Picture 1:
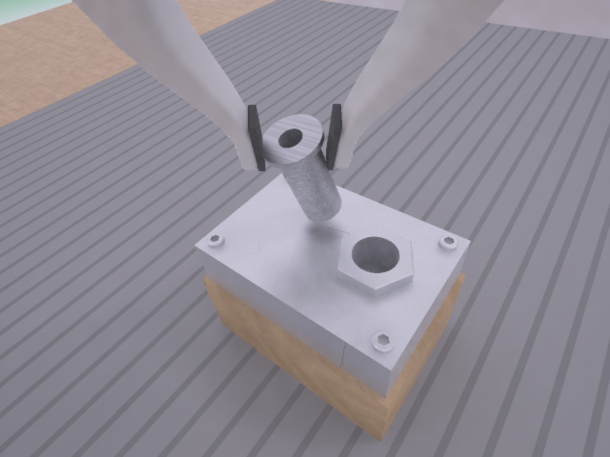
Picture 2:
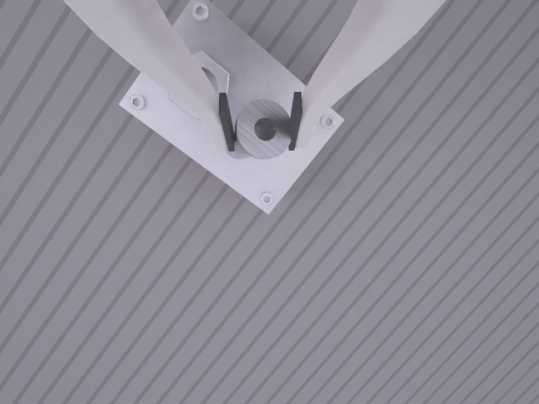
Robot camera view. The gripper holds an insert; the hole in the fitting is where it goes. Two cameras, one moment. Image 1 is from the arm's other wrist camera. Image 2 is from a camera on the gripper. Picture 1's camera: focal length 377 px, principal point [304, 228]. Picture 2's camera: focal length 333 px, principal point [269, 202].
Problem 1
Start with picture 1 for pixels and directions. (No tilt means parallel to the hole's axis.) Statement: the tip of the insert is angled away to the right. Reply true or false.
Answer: true
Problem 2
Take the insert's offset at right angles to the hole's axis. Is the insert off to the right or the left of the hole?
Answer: It's off to the left.
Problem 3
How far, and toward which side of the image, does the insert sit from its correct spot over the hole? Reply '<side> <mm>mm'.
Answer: left 17.5mm
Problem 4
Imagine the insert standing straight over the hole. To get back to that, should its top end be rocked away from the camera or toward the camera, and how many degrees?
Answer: Away from the camera, 12 degrees.
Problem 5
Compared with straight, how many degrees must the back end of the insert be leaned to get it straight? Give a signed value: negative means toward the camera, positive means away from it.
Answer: +12°
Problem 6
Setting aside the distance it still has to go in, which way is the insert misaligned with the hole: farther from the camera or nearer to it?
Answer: Farther
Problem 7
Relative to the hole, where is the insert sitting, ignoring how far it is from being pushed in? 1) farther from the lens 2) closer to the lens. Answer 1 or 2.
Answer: 1
